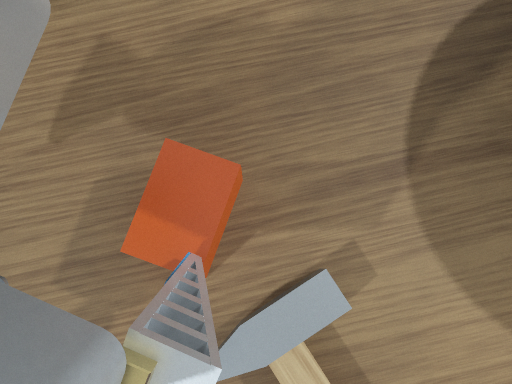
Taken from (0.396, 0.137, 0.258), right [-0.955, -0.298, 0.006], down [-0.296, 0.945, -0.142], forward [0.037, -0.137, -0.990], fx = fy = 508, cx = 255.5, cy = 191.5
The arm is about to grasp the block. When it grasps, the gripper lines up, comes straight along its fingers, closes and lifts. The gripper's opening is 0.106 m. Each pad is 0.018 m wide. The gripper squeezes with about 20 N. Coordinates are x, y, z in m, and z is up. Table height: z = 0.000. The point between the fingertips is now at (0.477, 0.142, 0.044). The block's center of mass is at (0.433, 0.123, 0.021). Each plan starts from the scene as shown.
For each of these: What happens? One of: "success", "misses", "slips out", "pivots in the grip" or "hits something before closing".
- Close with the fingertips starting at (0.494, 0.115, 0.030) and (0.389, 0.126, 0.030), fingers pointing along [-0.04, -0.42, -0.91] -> success
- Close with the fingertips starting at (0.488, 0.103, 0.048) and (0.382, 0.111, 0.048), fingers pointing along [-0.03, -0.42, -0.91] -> misses
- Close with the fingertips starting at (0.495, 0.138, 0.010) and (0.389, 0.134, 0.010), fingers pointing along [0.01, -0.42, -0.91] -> hits something before closing
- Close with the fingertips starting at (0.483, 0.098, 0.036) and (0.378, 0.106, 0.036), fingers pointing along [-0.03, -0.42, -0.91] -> success
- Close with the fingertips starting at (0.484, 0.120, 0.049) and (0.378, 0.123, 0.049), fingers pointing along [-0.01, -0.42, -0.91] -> misses
